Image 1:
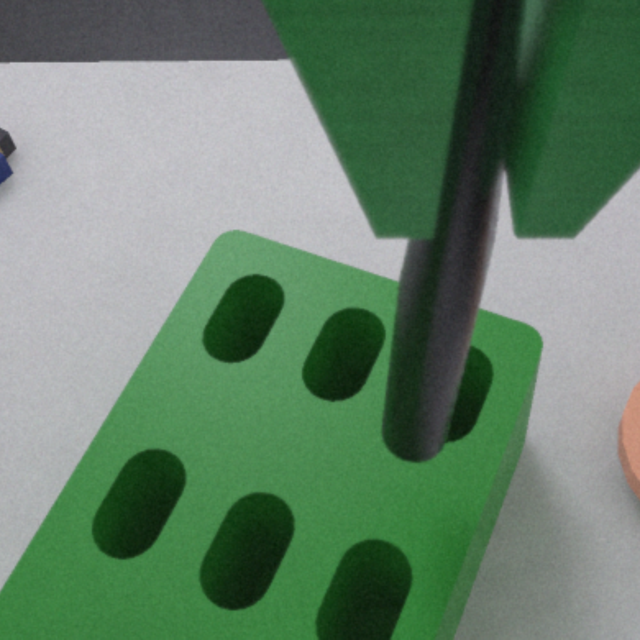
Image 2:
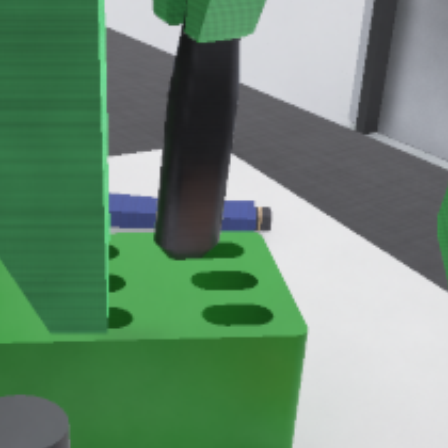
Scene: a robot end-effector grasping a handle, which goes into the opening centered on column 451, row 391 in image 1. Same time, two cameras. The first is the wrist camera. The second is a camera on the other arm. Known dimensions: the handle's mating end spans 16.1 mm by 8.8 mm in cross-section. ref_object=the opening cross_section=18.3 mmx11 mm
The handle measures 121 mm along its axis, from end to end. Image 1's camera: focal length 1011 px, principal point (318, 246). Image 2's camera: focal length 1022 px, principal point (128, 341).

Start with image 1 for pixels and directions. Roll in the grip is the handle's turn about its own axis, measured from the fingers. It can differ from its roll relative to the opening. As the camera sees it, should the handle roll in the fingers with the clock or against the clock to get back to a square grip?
against the clock
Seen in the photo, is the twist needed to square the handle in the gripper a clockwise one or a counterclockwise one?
It's a counterclockwise twist.
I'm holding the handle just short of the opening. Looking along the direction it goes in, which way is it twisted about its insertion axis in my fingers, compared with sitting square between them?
Clockwise
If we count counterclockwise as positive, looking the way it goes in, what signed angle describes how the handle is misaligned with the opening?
8.5°
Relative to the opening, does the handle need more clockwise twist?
Yes.
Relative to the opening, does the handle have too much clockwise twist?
No.
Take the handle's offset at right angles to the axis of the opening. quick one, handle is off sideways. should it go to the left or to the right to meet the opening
to the right
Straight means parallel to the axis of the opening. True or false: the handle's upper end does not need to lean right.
true
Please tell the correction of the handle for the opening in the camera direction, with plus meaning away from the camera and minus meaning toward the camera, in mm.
+13.5 mm
